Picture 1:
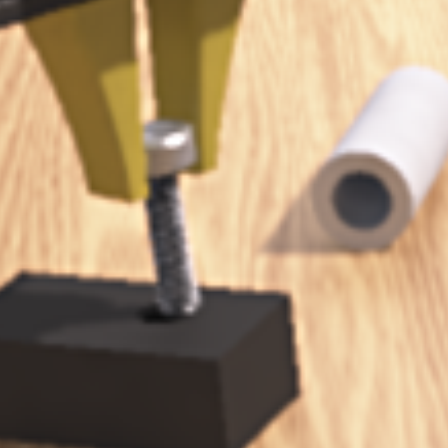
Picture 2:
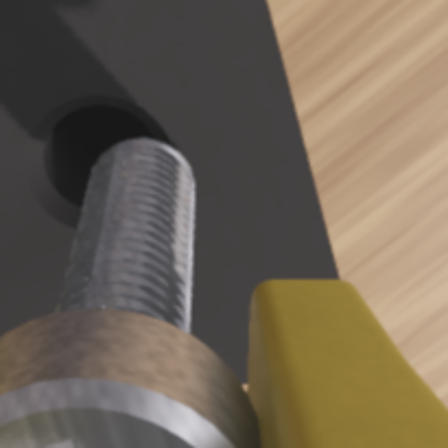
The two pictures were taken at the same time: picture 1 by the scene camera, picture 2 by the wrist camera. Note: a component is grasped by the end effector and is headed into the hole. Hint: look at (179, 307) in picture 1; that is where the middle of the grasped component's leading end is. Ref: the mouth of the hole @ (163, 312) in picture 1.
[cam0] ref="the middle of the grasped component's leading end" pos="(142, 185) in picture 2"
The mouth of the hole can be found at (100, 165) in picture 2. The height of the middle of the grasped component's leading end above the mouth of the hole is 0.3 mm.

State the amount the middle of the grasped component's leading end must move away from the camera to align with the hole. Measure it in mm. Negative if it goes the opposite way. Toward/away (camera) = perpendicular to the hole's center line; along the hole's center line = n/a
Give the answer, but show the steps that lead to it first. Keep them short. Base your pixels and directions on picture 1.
Picture 1: tip at (179, 307), hole at (163, 312)
Picture 2: tip at (142, 185), hole at (100, 165)
Let g be the gap along the axis, d the offset away from picture 1's camera, and s the offset to the right in picture 1
s ≈ 4.0 mm
In picture 1 it looks 0.9 mm out along the axis: 0.93 g + 0.36 d = 0.9
In picture 2 it looks 1.2 mm out along the axis: 0.43 g - 0.72 d + 0.55 s = 1.2
Solving: g = 0.3 mm, d = 1.6 mm
So: -1.6

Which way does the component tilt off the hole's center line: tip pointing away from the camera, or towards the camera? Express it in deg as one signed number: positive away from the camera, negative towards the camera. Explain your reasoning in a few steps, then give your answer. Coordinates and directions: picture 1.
If it were straight, the component would be seen about 69° from end-on
It's seen about 68° from end-on
Its tail end leans 69 - 68 = 1° towards the camera, so its tip points away from the camera
So: 1

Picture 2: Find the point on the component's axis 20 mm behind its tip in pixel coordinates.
(126, 297)

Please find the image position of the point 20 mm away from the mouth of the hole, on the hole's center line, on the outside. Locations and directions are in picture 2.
(82, 279)

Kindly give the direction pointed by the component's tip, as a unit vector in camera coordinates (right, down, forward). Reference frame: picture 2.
[0.07, -0.24, 0.97]

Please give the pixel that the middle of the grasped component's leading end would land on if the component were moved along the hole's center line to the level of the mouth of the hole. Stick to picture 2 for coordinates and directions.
(142, 183)

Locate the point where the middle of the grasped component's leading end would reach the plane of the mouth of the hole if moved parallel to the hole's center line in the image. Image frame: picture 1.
(179, 308)

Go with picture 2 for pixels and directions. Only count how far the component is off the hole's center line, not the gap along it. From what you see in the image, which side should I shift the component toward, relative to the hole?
The left

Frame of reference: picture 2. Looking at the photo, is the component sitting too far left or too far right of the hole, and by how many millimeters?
Too far right, 4.1 mm
